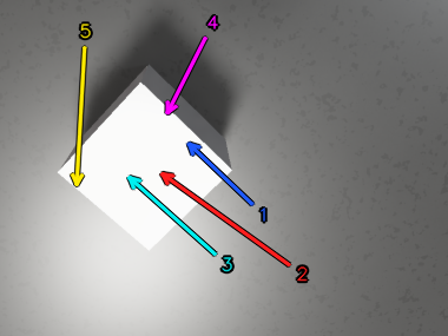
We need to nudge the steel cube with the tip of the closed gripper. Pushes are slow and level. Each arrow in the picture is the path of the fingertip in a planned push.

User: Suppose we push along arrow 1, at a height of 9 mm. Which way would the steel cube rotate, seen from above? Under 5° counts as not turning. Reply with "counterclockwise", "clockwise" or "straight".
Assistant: counterclockwise
